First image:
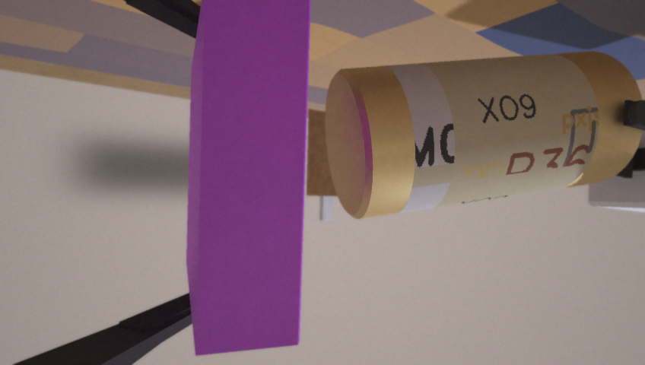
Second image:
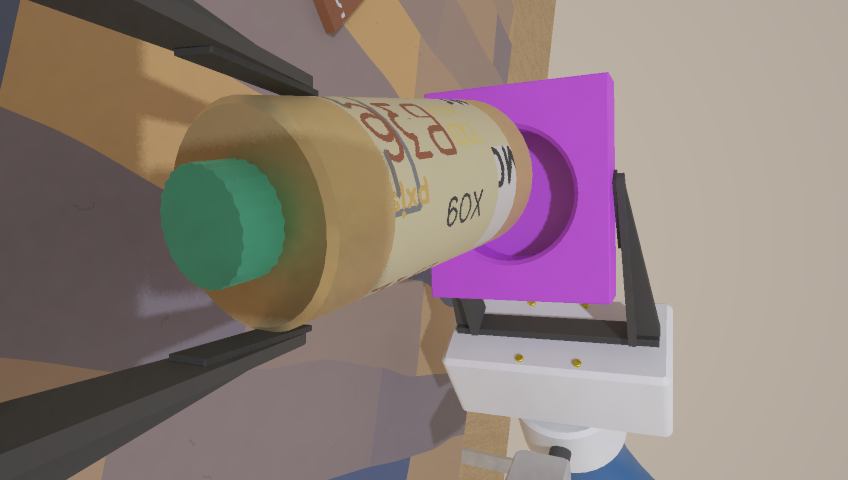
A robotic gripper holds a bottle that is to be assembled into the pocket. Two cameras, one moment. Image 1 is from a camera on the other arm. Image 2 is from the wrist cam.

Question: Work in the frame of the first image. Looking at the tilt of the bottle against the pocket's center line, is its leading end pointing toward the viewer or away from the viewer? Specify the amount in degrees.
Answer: away, 6 degrees

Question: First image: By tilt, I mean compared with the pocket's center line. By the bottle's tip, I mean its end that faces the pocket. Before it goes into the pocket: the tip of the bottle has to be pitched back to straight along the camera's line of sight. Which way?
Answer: Toward the lens

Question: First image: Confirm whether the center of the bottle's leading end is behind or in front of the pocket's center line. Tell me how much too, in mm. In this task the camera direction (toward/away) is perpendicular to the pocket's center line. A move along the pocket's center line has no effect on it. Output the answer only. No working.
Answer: behind, 10.0 mm

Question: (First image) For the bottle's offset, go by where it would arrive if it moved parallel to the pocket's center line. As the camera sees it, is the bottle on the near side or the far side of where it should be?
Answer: the far side

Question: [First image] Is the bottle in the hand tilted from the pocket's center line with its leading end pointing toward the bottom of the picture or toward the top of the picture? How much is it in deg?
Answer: down, 9 degrees

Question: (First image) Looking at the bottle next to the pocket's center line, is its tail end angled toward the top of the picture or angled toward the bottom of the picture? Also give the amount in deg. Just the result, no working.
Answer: up, 9 degrees

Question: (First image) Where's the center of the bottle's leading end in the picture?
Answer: (342, 145)

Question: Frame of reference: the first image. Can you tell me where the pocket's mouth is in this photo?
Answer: (266, 160)

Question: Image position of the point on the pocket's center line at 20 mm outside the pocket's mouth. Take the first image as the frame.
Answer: (319, 162)

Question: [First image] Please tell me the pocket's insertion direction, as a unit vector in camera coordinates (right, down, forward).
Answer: [-0.94, -0.02, -0.33]

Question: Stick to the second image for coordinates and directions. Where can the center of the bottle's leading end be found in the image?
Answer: (466, 173)

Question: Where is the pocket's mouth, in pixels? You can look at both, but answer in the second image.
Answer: (505, 195)

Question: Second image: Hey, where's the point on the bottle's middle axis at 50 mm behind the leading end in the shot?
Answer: (397, 187)

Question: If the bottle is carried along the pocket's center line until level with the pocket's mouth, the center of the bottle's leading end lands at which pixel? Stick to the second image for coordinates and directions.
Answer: (490, 175)

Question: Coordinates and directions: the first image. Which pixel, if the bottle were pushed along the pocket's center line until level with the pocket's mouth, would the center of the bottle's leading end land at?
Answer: (261, 141)

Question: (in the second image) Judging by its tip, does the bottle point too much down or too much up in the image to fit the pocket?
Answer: up

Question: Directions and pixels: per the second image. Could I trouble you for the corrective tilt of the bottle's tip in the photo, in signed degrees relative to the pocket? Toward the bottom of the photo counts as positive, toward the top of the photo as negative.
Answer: +7°
